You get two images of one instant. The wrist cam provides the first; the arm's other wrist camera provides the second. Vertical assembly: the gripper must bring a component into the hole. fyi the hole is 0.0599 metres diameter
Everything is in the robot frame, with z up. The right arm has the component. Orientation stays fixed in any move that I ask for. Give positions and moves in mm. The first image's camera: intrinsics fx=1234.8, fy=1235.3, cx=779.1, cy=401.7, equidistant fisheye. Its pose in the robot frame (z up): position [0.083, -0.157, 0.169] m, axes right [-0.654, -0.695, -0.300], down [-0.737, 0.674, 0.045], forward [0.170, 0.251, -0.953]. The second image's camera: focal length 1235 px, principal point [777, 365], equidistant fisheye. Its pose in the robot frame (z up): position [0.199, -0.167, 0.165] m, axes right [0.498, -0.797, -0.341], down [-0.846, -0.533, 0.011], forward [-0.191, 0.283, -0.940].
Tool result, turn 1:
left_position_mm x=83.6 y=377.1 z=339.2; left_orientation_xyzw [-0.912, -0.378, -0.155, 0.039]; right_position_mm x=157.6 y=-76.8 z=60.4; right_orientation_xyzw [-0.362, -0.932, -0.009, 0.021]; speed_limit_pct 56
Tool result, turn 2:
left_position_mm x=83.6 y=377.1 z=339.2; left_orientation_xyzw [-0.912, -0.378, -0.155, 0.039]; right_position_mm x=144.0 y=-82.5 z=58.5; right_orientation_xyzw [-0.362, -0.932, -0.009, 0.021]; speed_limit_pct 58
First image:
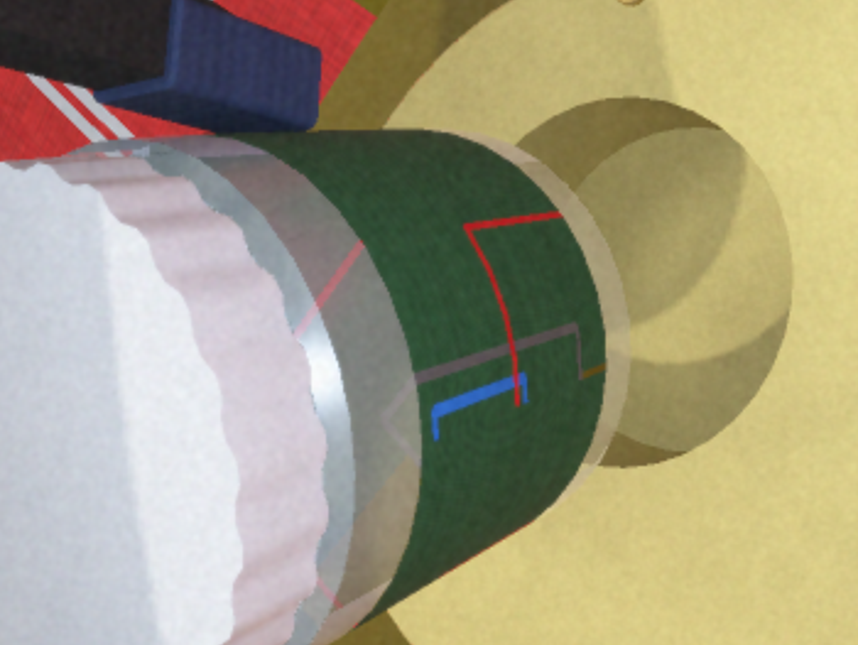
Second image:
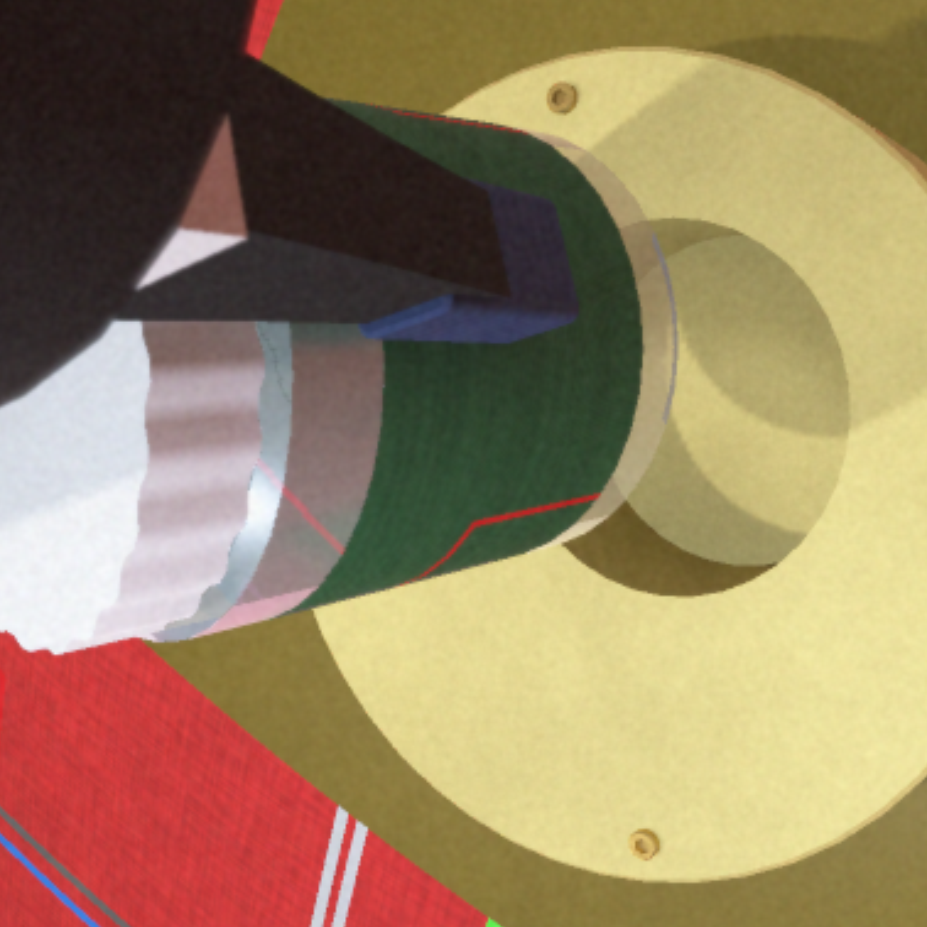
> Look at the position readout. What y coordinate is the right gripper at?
-82.5

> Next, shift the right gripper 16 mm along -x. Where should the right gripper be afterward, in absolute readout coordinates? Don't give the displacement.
x=128.0 y=-82.5 z=58.5

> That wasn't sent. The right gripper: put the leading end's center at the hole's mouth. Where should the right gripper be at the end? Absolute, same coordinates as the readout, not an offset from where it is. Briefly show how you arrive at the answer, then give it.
Now at x=144.0 y=-82.5 z=58.5
Move by x=-3.0 y=-15.3 z=-27.3
x: 144.0 - 3.0 = 141.0
y: -82.5 - 15.3 = -97.8
z: 58.5 - 27.3 = 31.2
=> x=141.0 y=-97.8 z=31.2
